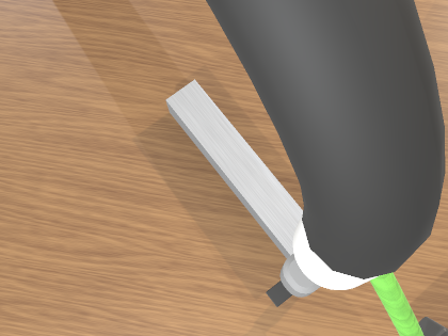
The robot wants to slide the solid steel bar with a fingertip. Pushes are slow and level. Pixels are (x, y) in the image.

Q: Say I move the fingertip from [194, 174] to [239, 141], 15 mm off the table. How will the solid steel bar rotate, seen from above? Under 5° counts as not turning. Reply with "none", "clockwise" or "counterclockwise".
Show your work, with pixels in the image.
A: In the image, it goes mostly right.
The center of mass is at [242, 170].
The push's line passes above the center of mass.
Pushing right, above the center of mass, turns it clockwise.
Answer: clockwise
